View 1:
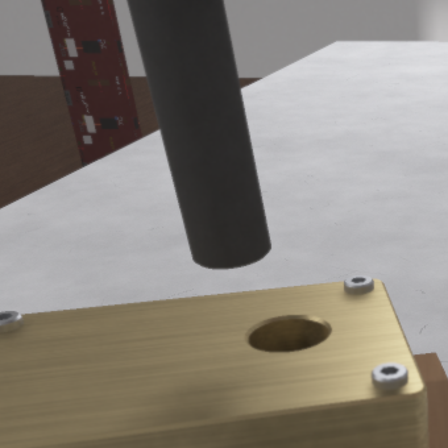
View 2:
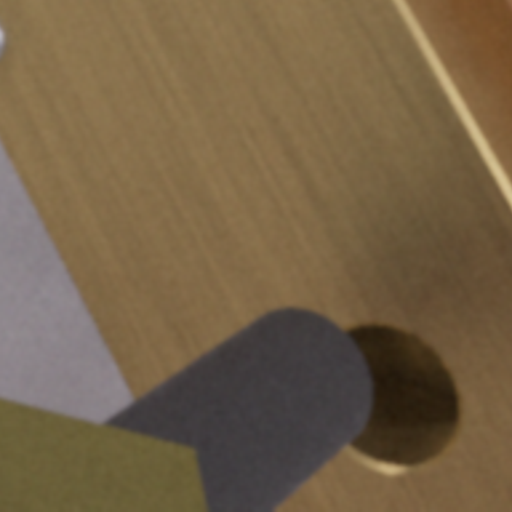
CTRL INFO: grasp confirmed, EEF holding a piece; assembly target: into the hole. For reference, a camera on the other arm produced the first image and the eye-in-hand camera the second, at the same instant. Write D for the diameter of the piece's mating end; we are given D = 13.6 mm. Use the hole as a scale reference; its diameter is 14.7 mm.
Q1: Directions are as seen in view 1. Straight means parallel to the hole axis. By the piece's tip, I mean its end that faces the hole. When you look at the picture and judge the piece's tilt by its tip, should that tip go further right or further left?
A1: The tip should go further left.
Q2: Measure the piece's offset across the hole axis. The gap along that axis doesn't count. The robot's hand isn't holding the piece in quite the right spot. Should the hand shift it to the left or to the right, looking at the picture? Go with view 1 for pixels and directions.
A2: It should shift it to the right.
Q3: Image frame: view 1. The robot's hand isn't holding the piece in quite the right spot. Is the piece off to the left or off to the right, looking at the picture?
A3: It's off to the left.
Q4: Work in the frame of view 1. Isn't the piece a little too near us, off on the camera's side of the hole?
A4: No
